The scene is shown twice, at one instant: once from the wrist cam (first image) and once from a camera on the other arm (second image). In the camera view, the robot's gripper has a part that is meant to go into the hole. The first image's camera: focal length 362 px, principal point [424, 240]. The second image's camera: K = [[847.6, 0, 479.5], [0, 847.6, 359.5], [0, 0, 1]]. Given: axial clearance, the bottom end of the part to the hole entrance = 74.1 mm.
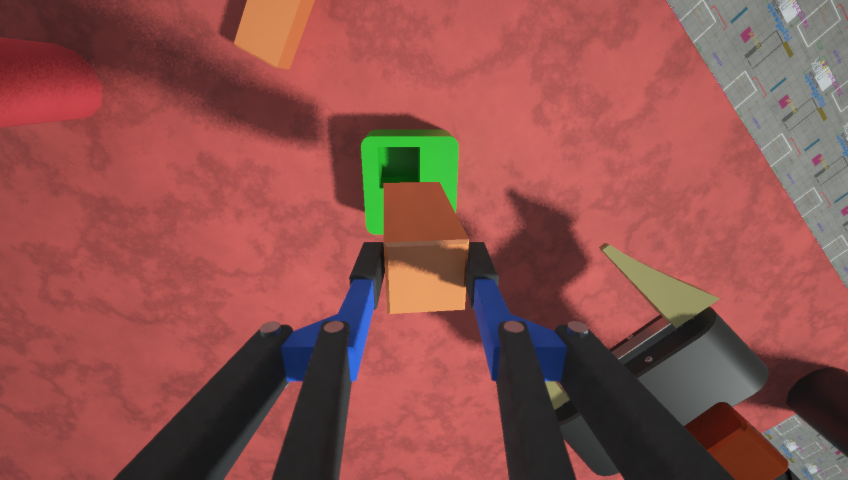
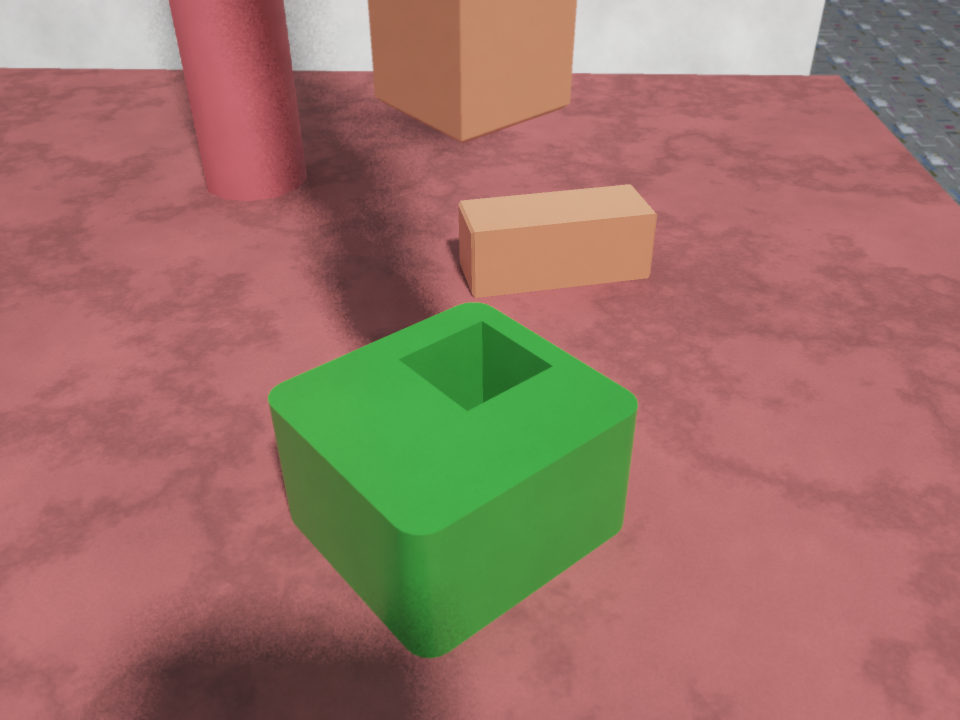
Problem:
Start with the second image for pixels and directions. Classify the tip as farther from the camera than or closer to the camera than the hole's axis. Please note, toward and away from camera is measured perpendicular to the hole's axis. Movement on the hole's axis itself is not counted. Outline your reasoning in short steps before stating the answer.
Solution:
Tip at [471, 105], hole at [475, 362]
Gap along the axis ≈ 74.1 mm
Pushed straight in, it lands at [476, 384]
Its miss has a component of 22.1 px closer to the camera
Scale that way ≈ 2.2 px/mm
Offset = 22.1 / 2.2 = 10.0 mm
=> Closer
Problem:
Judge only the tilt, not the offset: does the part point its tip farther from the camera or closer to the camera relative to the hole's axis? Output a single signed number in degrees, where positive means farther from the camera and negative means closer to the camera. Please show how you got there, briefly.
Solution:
If it were straight, the part would be seen about 71° from end-on
It's seen about 68° from end-on
Its back end leans 71 - 68 = 3° closer to the camera, so its tip points farther from the camera
=> 3
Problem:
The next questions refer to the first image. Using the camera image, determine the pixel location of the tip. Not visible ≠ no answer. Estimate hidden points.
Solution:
[411, 208]
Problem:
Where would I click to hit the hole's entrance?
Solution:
[399, 168]
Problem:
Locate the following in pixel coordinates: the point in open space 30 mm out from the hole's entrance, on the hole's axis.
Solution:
[398, 177]
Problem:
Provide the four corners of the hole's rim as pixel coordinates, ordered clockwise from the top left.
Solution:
[377, 147], [419, 147], [419, 188], [379, 188]
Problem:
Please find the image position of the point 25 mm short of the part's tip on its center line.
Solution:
[415, 225]
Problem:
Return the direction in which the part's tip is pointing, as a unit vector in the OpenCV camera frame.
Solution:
[-0.10, -0.42, 0.90]
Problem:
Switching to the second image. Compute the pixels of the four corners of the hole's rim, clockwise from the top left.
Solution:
[398, 359], [482, 320], [553, 366], [467, 411]
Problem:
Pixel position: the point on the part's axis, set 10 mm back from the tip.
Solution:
[471, 58]
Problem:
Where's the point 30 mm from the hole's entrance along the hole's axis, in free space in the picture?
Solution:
[473, 265]
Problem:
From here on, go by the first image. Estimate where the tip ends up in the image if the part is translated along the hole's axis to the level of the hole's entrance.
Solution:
[410, 176]
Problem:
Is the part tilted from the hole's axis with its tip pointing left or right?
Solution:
Left
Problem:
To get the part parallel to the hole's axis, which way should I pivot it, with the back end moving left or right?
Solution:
Left
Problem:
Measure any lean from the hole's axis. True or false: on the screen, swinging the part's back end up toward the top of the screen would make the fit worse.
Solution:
False
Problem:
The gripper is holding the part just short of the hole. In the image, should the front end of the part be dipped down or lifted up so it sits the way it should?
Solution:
down
